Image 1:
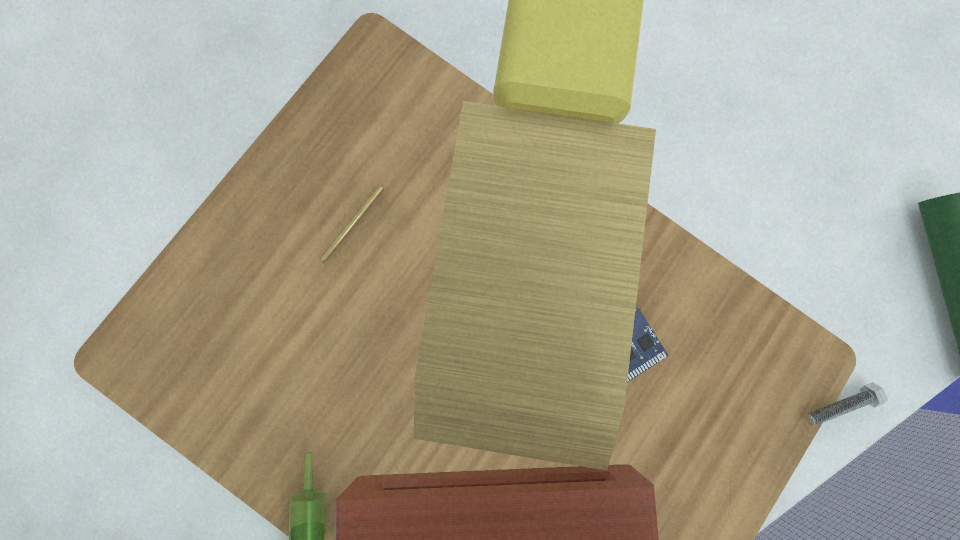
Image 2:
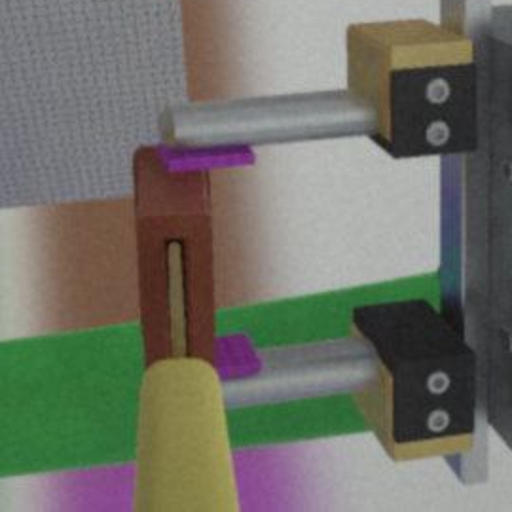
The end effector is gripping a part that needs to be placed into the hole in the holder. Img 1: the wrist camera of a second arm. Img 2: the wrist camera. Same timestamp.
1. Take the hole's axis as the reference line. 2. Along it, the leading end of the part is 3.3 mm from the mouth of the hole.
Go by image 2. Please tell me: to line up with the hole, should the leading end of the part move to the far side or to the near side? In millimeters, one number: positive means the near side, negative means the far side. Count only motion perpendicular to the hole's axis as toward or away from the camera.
-2
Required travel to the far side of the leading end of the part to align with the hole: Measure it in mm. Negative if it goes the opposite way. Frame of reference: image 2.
2
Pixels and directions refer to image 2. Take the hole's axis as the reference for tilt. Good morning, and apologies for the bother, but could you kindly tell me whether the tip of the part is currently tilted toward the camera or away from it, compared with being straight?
Away
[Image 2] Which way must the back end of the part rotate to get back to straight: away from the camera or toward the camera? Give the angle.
Away from the camera, 11°
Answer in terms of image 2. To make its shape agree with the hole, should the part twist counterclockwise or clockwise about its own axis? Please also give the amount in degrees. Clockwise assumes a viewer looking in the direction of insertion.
0°
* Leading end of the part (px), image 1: (509, 453)
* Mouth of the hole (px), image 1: (494, 480)
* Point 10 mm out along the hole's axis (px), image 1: (491, 402)
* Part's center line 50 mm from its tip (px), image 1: (560, 100)
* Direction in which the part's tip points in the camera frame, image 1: [-0.16, 0.98, -0.15]
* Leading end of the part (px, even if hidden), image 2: (177, 320)
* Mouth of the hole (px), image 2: (178, 322)
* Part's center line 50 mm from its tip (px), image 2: (183, 446)
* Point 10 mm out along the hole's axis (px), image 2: (179, 353)
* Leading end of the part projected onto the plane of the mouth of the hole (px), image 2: (177, 311)
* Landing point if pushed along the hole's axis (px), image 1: (510, 479)
